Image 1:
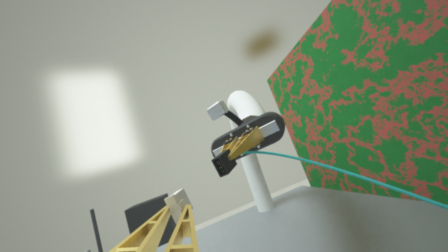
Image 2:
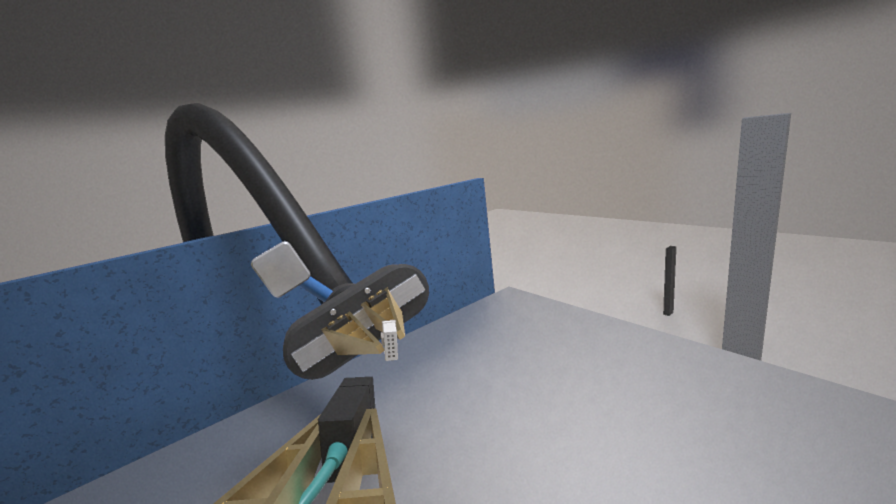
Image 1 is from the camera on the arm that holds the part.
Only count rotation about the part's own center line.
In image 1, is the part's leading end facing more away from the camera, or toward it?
away

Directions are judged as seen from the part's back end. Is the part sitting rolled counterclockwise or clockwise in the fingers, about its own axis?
counterclockwise

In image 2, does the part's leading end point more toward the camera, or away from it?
toward

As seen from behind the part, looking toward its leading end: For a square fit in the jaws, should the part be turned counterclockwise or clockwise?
clockwise

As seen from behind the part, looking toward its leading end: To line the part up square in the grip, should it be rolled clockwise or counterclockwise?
clockwise
